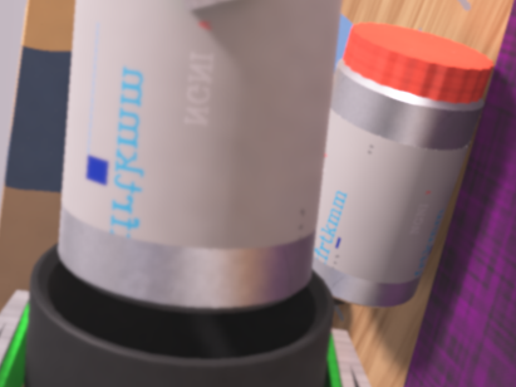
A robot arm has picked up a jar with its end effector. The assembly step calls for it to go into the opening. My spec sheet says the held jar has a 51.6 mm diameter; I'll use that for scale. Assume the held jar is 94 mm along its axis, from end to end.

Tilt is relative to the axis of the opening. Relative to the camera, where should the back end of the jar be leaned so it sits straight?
Toward the camera
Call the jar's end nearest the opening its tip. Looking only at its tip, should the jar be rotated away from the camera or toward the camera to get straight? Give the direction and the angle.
Away from the camera, 4°
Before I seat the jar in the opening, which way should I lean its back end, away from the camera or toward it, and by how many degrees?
Toward the camera, by 4 degrees.
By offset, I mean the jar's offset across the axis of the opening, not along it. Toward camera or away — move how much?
1.3 mm toward the camera.
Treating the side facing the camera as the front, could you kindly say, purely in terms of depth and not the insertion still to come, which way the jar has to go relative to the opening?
Toward the front
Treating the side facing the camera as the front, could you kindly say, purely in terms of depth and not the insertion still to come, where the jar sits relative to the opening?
Behind it
